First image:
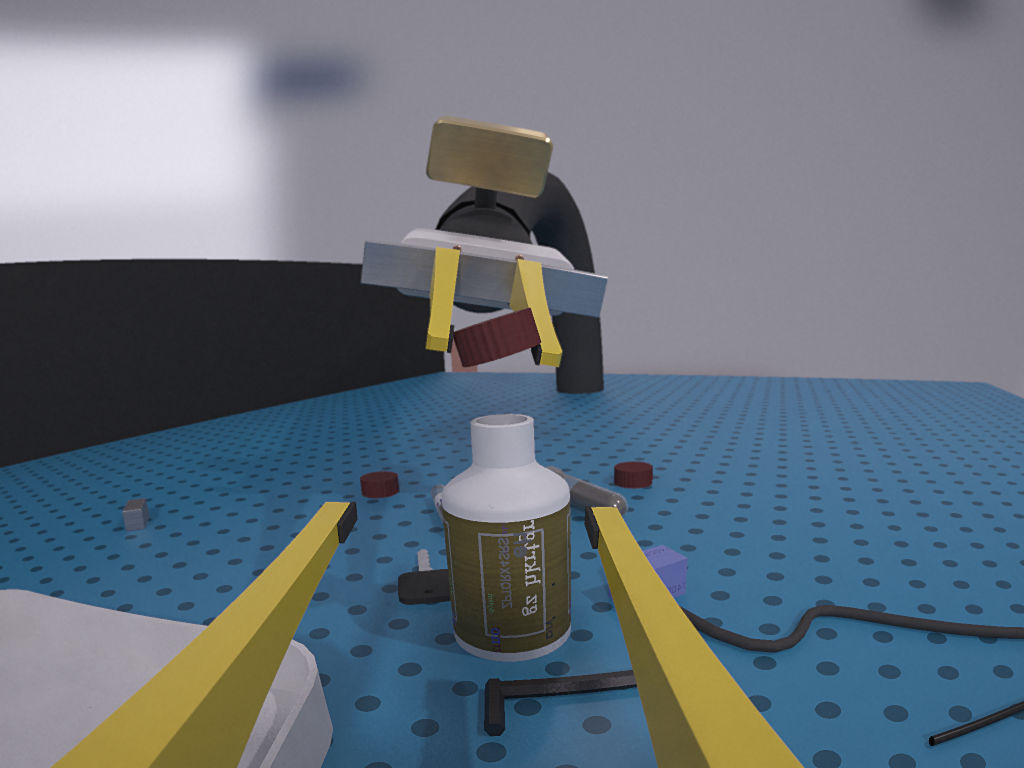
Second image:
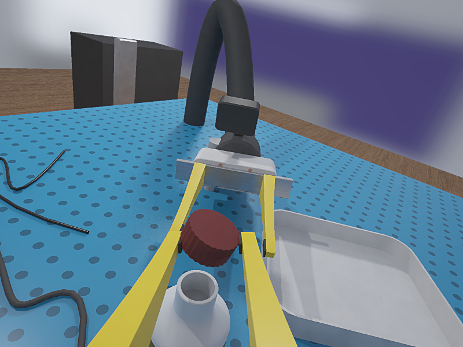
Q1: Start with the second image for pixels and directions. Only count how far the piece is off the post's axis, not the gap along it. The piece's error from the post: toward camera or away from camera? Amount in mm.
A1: Away from camera, 5.9 mm.

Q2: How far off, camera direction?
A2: 5.9 mm too far from the camera.

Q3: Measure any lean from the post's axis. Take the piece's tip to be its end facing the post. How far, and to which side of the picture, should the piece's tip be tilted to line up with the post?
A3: 15° to the right

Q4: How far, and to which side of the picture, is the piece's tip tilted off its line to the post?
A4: 15° to the left

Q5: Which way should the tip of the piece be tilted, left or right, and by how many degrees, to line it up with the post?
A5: Right, 15 degrees
